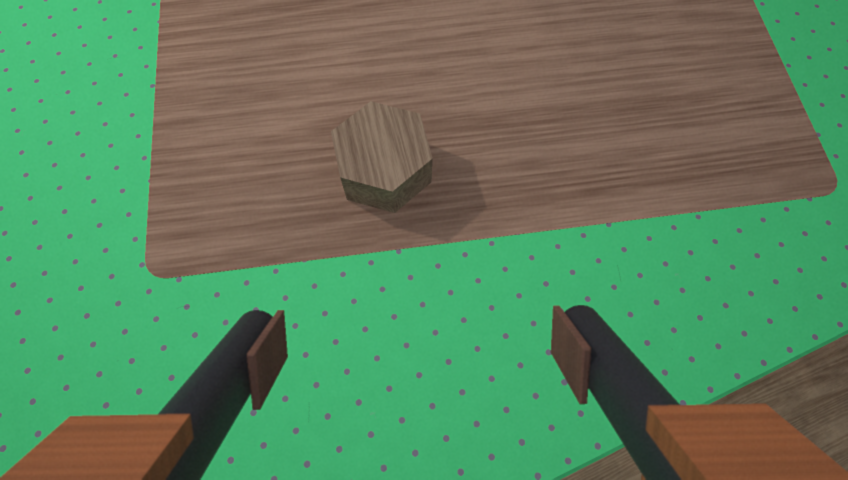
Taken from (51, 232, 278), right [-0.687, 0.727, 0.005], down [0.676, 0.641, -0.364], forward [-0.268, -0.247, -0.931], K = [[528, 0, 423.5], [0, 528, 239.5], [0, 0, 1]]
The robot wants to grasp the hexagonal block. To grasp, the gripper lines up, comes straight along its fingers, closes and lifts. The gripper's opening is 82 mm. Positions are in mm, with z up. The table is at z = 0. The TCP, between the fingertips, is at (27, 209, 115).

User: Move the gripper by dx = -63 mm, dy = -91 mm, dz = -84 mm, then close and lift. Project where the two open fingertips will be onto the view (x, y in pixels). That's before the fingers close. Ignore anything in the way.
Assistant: (301, 162) and (455, 160)

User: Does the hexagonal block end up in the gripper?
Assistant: No.

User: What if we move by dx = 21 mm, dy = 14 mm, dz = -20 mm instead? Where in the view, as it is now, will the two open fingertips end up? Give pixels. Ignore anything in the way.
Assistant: (280, 422) and (531, 417)
